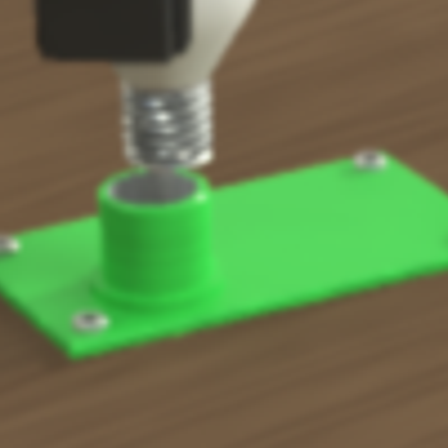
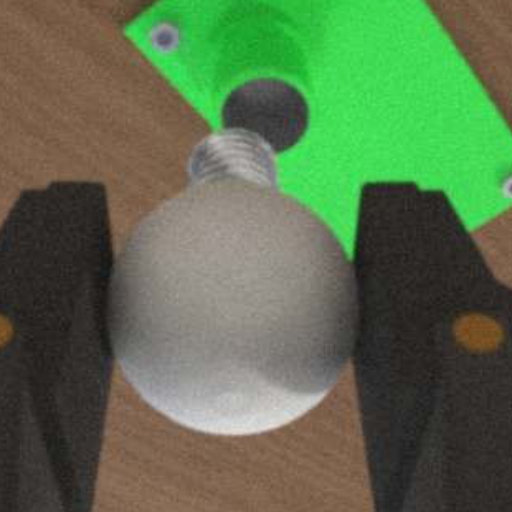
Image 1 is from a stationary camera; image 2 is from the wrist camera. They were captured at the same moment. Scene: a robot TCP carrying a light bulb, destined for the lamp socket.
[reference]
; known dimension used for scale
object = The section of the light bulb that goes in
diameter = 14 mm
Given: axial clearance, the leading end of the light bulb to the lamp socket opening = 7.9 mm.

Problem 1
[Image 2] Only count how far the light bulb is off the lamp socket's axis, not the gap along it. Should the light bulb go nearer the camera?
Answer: Yes
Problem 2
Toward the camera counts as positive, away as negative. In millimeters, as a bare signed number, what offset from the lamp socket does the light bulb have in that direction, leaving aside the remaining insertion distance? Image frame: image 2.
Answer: -3.7
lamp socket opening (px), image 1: (153, 188)
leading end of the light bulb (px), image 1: (168, 156)
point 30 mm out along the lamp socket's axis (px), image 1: (145, 11)
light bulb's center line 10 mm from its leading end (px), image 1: (165, 97)
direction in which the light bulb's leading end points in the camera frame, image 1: [0.07, 0.89, 0.45]
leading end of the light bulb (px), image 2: (233, 165)
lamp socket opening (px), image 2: (265, 117)
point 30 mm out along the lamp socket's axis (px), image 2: (273, 233)
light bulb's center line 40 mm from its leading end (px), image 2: (233, 358)
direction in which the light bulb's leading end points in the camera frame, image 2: [0.00, -0.51, 0.86]
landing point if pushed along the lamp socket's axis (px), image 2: (233, 138)
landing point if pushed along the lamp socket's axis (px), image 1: (170, 202)
